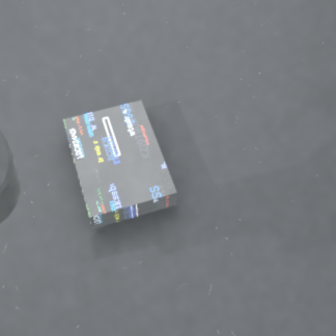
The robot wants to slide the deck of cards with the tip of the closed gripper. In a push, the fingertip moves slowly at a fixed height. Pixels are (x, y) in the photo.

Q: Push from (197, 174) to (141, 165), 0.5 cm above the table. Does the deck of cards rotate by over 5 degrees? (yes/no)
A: no
